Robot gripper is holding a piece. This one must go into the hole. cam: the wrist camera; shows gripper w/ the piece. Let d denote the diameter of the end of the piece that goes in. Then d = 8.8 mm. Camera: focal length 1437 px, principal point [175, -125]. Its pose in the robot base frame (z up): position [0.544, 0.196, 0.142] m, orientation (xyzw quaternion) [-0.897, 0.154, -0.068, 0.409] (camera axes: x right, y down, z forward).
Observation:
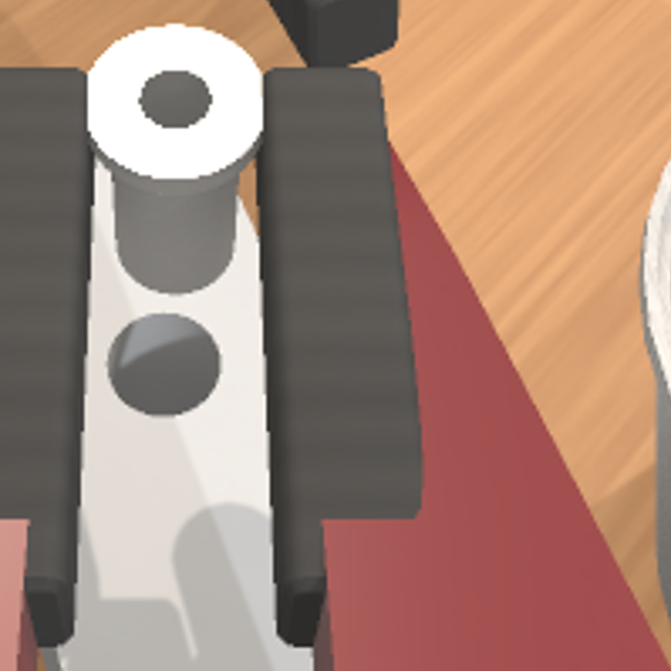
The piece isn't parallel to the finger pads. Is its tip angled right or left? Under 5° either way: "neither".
neither
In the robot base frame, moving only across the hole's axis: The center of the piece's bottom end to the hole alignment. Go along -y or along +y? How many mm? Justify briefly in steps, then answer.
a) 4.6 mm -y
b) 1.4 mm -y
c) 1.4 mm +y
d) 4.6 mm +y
Move right ≈ -1.0 mm, along [0.95, -0.32, 0.00]
Move farther from the camera ≈ 4.5 mm, along [0.32, 0.95, 0.00]
y: -1.0 × -0.32 + 4.5 × 0.95 = 4.6 mm
Final answer: d
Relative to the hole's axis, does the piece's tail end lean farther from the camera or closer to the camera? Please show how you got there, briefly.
If it were straight, the piece would be seen about 35° from end-on
It's seen about 30° from end-on
Its tail end leans 35 - 30 = 5° closer to the camera, so its tip points farther from the camera
Final answer: closer
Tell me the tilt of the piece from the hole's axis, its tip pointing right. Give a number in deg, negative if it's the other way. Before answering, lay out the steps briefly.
Tip at [175, 239]
10 mm back along its center line: [175, 165]
If it were straight, that would be at [174, 154]
The difference has a component of 0.3 px right
At about 14.57 px/mm, that's 0.3 / 14.57 = 0.0 mm
Its tail end leans asin(0.0 / 10) = 0° that way
Final answer: 0
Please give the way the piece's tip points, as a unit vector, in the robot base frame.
[0.03, 0.09, -1.00]
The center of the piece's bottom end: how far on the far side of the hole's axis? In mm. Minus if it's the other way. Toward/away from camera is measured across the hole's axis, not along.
-4.5
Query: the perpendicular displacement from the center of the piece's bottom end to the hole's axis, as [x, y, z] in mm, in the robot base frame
[0.5, 4.6, 0.0]
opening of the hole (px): [163, 363]
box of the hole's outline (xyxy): [107, 312, 220, 416]
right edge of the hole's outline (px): [220, 362]
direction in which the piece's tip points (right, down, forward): [0.00, 0.69, 0.72]
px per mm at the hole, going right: 11.5
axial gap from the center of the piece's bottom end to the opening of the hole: 24.8 mm
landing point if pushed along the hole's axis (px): [176, 411]
